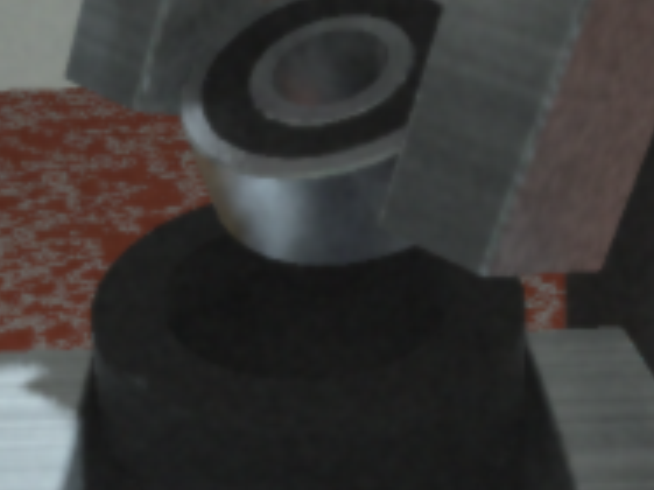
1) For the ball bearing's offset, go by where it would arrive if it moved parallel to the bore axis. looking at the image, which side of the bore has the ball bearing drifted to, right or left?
right
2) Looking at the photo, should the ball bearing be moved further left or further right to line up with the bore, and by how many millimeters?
Further left, 4 mm
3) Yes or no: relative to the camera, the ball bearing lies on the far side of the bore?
No
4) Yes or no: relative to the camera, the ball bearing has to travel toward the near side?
No
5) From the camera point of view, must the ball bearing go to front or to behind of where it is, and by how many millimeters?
To behind, 3 mm
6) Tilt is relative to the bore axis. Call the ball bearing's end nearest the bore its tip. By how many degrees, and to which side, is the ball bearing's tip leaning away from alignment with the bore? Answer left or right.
13 degrees, right
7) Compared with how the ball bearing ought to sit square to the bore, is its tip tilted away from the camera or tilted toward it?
Away from the camera
